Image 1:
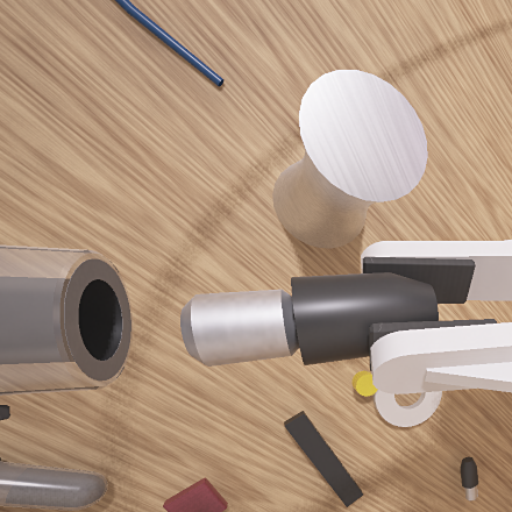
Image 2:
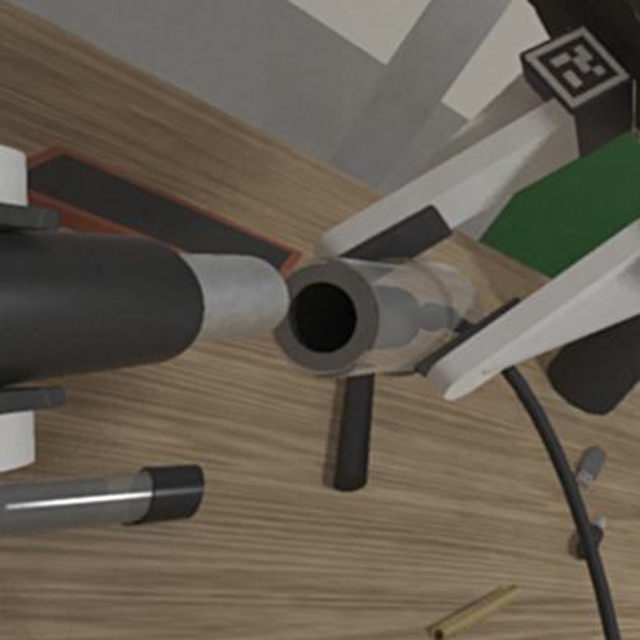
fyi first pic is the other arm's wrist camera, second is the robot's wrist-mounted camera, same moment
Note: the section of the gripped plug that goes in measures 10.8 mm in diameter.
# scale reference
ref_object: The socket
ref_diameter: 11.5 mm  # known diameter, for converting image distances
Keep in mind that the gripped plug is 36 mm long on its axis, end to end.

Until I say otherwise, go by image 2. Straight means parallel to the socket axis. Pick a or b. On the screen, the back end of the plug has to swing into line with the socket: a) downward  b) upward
b
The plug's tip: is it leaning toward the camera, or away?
away
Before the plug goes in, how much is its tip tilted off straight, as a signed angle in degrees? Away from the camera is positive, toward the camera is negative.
+4°
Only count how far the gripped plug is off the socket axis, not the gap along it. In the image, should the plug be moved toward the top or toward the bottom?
Bottom
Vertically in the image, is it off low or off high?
High
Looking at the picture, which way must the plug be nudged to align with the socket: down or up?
Down
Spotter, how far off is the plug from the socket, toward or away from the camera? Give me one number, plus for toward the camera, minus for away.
+1 mm
